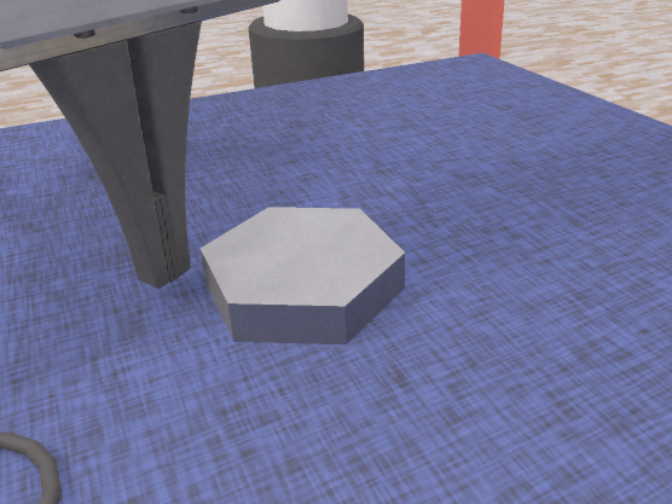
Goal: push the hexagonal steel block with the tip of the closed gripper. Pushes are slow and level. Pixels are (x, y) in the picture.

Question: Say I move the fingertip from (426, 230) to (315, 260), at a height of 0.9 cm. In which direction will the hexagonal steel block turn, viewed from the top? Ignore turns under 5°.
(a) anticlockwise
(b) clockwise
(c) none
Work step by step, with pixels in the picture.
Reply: In the picture, it goes mostly left.
The center of mass is at (303, 268). Projected to the push's height, it's at (302, 263).
The push's line passes through the center of mass.
Pushing left, through the center of mass, slides it with almost no turn.
Answer: c
